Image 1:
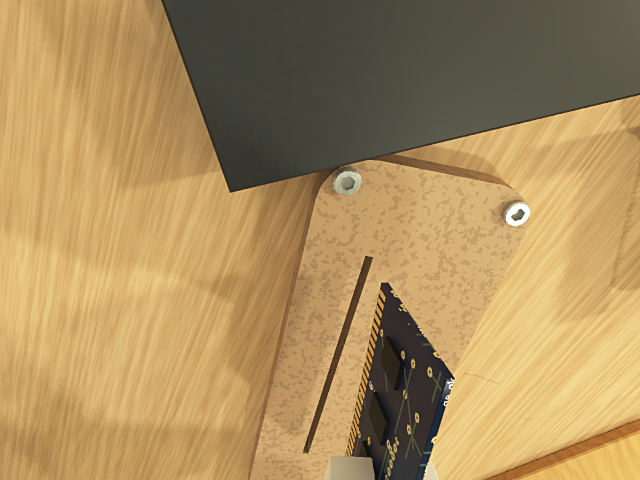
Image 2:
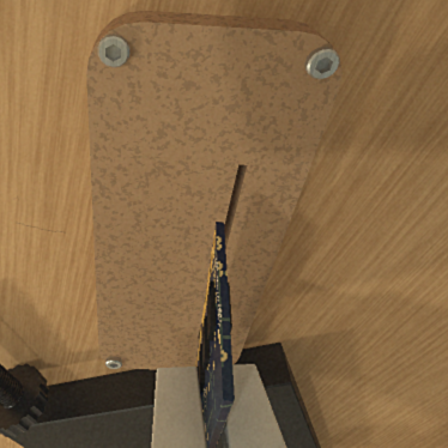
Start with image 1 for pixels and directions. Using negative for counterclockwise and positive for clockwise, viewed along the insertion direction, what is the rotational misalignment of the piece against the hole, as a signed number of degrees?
-4°
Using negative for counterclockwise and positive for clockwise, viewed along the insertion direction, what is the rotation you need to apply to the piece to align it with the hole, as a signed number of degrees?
+4°
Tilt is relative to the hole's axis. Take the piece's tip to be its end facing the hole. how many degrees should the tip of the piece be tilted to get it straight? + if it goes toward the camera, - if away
+5°
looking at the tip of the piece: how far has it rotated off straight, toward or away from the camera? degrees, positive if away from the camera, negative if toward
+5°
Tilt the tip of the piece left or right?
Right
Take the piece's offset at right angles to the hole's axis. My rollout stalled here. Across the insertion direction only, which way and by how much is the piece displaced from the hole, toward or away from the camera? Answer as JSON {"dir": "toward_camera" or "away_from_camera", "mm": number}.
{"dir": "away_from_camera", "mm": 2}
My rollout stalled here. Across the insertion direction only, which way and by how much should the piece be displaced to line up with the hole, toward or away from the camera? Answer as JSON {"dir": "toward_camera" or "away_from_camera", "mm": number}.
{"dir": "toward_camera", "mm": 2}
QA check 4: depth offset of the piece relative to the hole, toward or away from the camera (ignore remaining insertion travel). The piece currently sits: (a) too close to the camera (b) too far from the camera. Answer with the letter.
b
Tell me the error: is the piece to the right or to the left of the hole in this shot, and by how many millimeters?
To the right, 4 millimeters
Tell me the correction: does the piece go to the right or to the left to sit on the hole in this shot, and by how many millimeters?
To the left, 4 millimeters
